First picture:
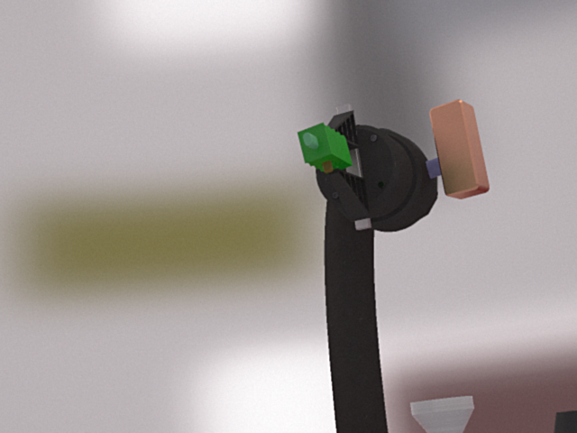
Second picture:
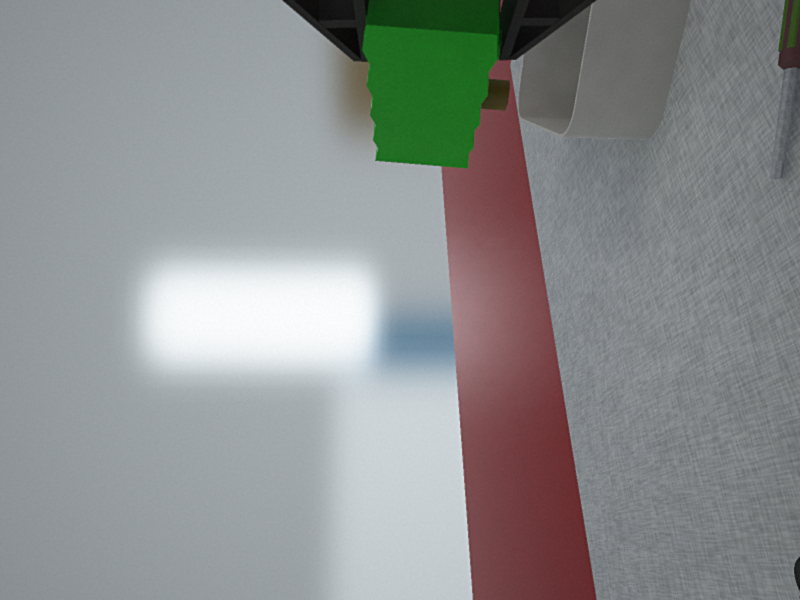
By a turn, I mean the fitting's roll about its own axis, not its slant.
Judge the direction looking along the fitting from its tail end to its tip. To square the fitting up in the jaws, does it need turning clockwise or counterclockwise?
Counterclockwise
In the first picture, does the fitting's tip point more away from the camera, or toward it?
Toward
